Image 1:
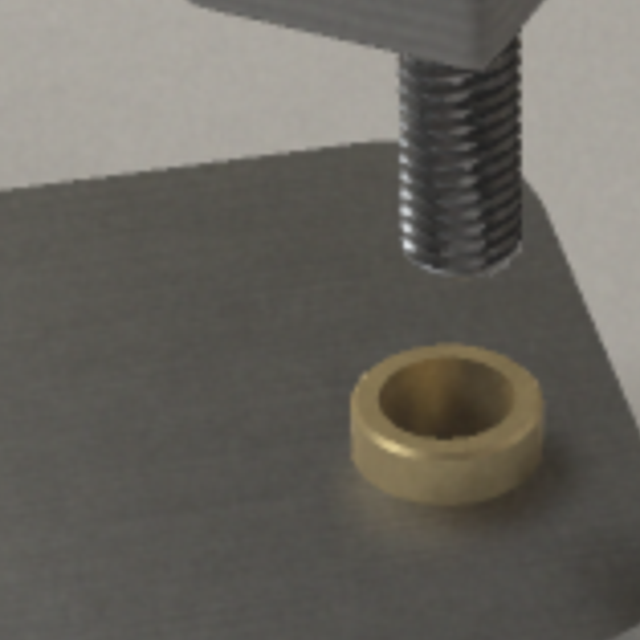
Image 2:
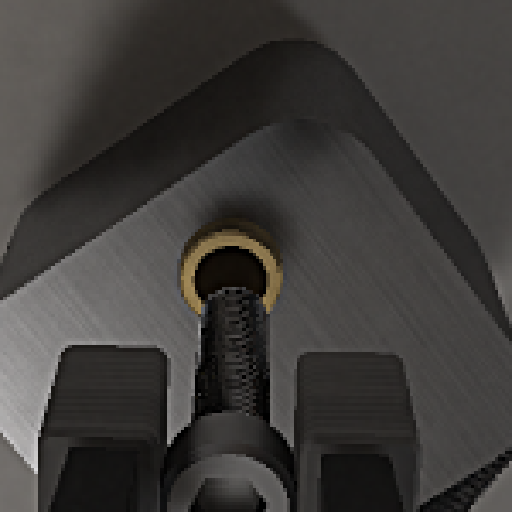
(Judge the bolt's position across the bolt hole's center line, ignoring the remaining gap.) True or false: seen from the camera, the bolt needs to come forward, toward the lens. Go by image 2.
False
